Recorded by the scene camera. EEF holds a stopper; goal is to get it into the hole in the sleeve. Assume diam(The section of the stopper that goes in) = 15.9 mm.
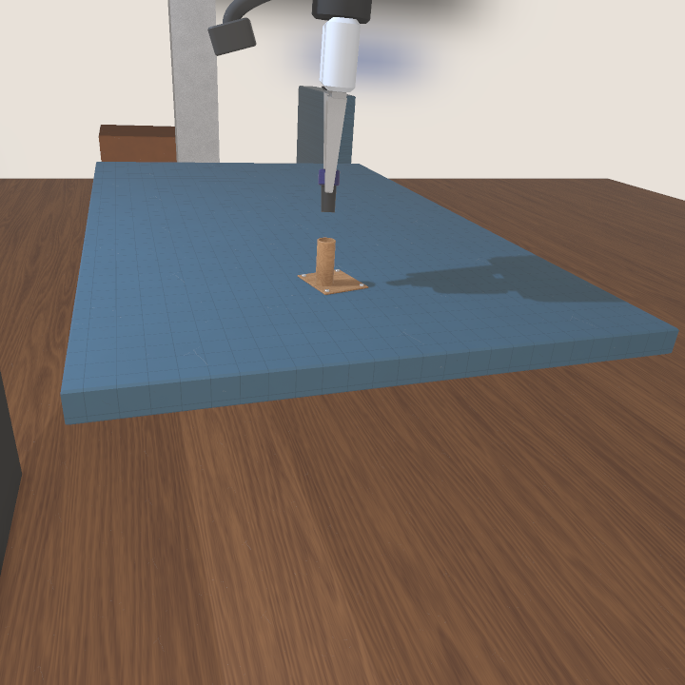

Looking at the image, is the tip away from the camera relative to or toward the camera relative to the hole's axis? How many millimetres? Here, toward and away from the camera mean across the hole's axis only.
Can't tell exactly from this view: somewhere between 13 mm toward and 3 mm away. I'd look again from closer, or from another side.

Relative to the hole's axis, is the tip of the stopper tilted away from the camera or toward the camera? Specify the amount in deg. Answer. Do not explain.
Toward, 14 deg

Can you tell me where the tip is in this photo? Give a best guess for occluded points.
[327, 212]

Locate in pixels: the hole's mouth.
[326, 240]

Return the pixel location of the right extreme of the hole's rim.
[334, 240]

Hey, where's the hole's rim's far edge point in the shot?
[326, 237]

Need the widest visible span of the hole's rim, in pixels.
15 px

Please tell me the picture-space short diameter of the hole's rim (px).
4 px

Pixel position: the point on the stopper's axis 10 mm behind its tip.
[328, 202]

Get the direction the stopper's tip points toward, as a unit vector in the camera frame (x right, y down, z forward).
[-0.04, 0.98, 0.20]

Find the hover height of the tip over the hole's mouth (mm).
30 mm
